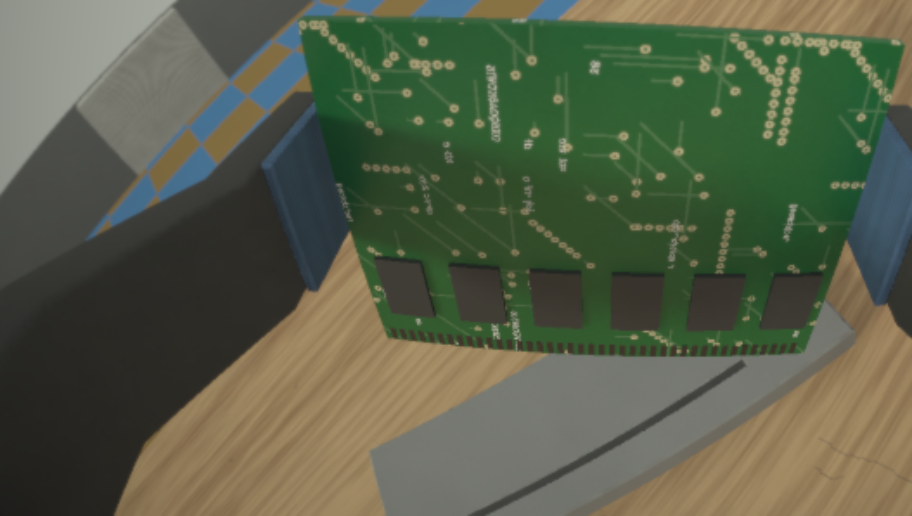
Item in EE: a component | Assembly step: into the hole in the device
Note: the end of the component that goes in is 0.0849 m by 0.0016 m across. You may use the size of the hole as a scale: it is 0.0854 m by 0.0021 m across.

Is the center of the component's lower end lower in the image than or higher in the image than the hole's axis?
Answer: higher
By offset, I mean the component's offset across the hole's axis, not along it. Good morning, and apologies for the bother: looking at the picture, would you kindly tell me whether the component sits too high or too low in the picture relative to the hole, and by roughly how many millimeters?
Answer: Too high, by 12.1 mm
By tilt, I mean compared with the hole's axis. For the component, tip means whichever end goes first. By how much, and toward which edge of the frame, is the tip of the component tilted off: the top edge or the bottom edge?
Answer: 13° toward the bottom edge
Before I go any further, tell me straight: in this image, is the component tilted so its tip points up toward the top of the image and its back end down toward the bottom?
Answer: No
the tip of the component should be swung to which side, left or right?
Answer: right
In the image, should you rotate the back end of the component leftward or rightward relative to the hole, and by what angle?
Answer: Leftward, 19°
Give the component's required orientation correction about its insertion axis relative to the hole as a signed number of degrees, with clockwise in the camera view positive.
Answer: -25°
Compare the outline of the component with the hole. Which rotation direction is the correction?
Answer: Counterclockwise
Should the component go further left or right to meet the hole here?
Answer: left
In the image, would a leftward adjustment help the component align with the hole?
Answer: Yes
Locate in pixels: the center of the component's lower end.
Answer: [593, 352]
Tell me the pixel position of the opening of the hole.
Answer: [595, 453]
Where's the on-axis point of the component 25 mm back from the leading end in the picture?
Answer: [593, 267]
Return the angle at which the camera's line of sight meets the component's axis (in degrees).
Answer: 36
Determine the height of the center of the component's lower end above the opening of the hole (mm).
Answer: 35.0
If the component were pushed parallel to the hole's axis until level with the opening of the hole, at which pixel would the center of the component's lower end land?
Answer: [645, 405]
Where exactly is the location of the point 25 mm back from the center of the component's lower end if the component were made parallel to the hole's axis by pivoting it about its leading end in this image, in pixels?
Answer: [540, 295]
